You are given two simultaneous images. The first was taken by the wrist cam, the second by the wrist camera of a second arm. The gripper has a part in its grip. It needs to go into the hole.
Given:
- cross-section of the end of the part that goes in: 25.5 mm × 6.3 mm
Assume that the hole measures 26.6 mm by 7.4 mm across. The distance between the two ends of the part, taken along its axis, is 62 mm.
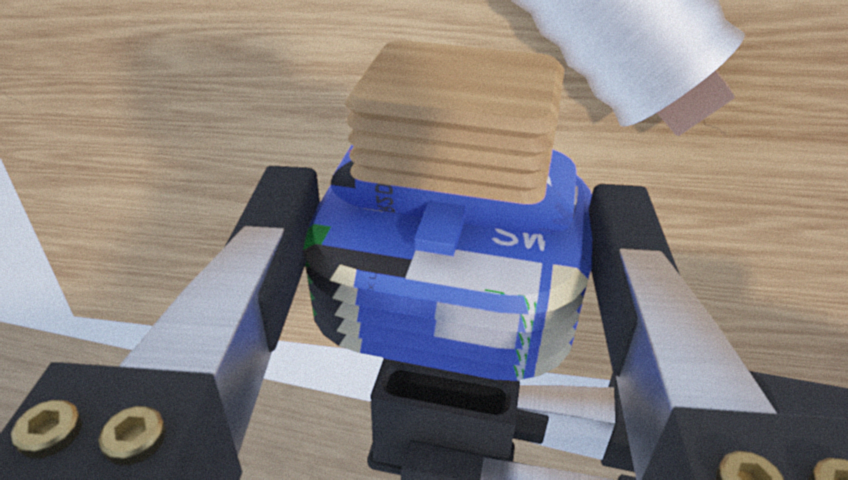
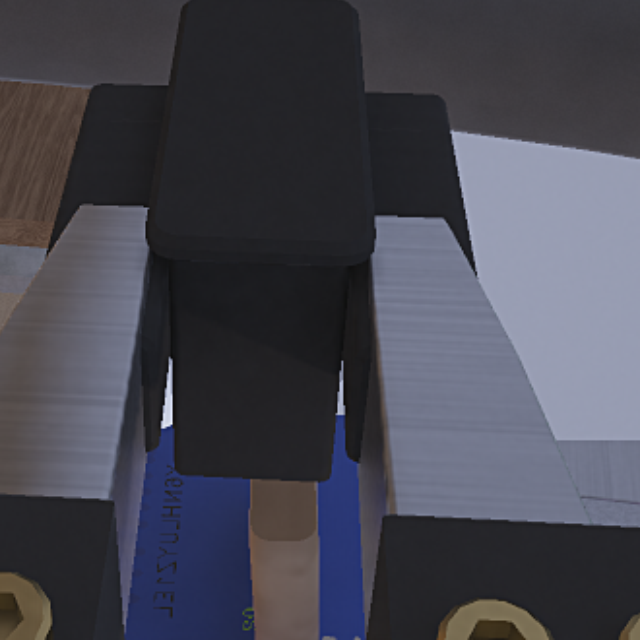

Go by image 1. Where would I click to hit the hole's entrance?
(446, 388)

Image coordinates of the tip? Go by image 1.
(446, 357)

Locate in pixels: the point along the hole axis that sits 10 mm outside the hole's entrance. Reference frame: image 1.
(448, 357)

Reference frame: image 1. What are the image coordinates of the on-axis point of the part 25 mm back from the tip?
(450, 268)

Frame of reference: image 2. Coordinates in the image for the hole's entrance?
(257, 337)

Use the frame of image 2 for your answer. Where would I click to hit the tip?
(283, 435)

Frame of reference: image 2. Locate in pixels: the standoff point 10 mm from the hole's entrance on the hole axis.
(255, 412)

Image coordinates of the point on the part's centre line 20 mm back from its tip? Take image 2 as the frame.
(287, 560)

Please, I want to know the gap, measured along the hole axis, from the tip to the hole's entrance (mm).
13

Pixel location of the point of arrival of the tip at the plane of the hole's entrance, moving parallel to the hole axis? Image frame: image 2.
(288, 338)

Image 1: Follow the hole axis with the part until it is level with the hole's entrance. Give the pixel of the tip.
(443, 398)

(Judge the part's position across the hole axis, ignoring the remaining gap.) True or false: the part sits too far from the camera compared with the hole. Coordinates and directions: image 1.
False

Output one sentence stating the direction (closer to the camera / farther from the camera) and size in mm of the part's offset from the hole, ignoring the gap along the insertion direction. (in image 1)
The part is 3 mm closer to the camera.

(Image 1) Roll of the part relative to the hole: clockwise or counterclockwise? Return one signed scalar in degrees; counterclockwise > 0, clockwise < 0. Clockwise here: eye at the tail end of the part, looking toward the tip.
-1

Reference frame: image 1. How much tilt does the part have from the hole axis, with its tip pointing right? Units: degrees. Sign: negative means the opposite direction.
+1

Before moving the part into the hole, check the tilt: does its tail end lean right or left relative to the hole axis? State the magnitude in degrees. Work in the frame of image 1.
1° left

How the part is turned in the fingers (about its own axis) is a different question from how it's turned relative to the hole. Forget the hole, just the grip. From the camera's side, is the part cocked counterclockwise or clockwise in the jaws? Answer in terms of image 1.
clockwise

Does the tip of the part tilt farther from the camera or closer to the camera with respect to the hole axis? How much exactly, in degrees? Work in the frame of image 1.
3° farther
